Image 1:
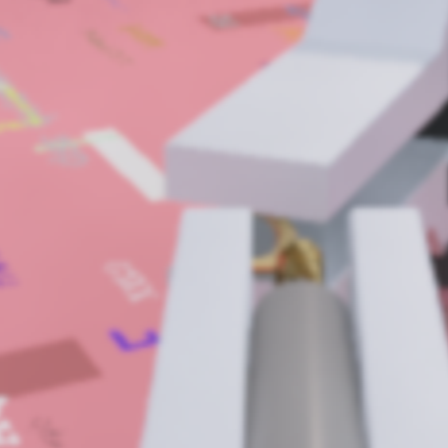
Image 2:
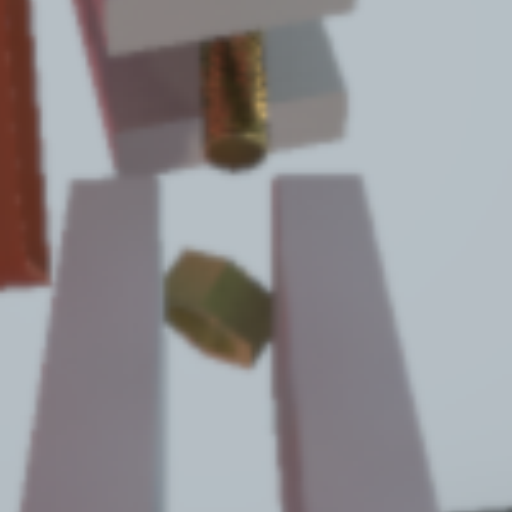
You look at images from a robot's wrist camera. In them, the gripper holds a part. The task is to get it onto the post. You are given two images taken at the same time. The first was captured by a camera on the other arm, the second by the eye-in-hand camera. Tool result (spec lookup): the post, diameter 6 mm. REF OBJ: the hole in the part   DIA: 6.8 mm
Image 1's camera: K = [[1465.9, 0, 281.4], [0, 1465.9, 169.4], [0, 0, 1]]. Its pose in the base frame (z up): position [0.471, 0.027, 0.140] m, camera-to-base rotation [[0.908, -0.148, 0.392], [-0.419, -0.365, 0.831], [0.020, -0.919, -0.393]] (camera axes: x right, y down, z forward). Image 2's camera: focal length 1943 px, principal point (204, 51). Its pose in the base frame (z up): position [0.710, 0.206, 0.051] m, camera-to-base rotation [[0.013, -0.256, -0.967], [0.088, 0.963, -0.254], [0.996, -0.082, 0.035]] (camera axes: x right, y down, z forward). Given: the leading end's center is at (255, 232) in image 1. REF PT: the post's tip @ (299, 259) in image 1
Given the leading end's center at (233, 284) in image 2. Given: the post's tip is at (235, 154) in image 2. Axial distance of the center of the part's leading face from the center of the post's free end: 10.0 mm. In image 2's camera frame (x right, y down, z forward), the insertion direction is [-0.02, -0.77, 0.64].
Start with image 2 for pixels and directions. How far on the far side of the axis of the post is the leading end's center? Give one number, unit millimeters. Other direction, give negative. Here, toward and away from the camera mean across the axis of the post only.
6
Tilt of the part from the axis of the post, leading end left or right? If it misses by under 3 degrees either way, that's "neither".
Right
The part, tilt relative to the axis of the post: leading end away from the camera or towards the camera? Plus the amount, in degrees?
8.6 degrees towards
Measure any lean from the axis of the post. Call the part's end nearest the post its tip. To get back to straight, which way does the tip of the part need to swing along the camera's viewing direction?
Away from the camera
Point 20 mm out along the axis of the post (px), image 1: (297, 202)
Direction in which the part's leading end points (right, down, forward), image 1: [0.14, -0.24, -0.96]
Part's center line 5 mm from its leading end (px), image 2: (203, 330)
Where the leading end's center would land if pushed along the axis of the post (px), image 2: (230, 191)
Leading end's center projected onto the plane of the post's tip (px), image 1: (254, 263)
